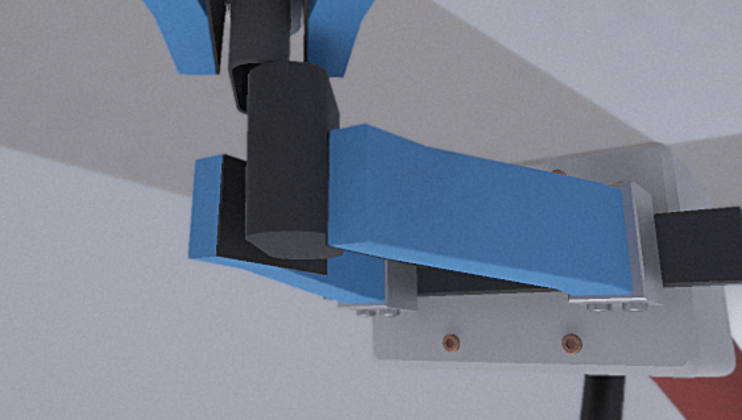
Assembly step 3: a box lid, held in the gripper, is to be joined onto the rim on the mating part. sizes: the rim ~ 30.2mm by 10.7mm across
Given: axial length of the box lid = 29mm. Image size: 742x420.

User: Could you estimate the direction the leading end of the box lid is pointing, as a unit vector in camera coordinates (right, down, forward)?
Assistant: [-0.01, -0.95, 0.30]
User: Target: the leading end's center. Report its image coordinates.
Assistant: (297, 95)
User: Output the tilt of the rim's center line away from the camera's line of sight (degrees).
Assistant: 69°
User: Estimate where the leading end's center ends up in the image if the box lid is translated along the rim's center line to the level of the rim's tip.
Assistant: (297, 92)
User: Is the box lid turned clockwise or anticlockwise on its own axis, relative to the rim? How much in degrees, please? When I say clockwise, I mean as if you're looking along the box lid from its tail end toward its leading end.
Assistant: anticlockwise, 9°
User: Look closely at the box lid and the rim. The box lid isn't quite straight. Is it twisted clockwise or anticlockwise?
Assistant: anticlockwise
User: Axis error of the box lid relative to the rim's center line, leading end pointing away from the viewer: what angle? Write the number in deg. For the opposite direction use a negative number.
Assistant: 0
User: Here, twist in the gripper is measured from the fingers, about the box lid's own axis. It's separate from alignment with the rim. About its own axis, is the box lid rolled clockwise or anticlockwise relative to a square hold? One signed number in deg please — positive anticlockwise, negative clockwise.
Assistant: -30
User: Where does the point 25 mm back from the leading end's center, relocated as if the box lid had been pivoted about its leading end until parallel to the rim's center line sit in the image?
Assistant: (294, 225)
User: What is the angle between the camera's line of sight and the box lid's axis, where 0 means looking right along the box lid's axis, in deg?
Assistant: 69°
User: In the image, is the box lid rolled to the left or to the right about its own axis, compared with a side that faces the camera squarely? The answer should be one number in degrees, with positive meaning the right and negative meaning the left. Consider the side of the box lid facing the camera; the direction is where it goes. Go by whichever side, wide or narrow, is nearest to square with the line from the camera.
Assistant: -9
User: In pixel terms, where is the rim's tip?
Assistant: (260, 91)
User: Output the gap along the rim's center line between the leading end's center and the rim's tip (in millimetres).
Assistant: 1 mm
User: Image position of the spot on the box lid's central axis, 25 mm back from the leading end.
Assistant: (297, 225)
